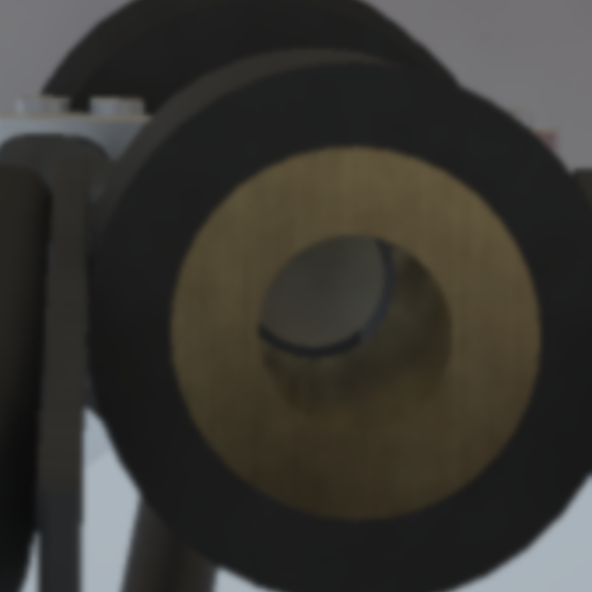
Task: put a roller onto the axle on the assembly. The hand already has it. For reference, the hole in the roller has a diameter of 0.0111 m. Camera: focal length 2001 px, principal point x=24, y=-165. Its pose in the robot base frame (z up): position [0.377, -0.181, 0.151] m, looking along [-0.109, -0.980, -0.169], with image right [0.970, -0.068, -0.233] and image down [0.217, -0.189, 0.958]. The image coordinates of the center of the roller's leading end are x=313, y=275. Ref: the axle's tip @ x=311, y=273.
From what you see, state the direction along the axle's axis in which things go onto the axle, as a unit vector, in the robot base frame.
[0.00, -1.00, -0.06]
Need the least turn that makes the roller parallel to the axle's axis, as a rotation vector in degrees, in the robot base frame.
[-3, 0, 3]
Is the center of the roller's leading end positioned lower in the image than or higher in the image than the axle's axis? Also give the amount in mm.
0.0 mm
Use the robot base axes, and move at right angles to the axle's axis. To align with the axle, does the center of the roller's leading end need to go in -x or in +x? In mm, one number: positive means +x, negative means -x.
0.0
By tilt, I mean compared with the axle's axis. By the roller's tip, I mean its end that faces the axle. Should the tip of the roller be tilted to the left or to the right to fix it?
The tip should be tilted to the right.
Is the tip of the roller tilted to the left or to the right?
The tip is tilted to the left.
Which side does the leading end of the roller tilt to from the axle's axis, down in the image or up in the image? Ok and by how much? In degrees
up, 4 degrees
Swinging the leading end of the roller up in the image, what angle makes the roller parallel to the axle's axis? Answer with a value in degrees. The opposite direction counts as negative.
-4
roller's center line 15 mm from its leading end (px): x=340, y=312
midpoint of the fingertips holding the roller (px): x=322, y=256
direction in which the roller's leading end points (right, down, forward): [0.03, 0.07, 1.00]
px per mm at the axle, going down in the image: 14.7
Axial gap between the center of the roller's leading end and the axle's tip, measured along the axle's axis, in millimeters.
Can't tell exactly when looking along the axis: probably 0 to 14 mm. A side view would settle it.
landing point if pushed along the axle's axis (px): x=311, y=273
